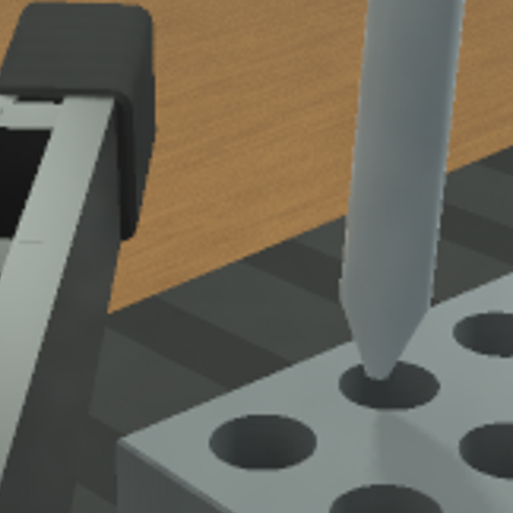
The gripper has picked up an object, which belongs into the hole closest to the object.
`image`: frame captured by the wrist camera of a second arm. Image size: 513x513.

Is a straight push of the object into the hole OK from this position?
Not yet. Swing the object's top 4° left and 4° toward the camera, pivoting on its tip. Shift the object 1.9 mm right and 4.8 mm away from the camera. Then guide it straight in.
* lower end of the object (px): (377, 374)
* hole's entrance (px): (388, 384)
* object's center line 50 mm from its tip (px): (409, 66)
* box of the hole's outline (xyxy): [338, 360, 439, 410]
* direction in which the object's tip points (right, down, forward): [-0.09, 0.95, 0.31]

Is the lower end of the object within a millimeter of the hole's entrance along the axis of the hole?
no
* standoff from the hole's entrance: 4.4 mm
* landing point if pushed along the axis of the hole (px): (376, 399)
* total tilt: 5°
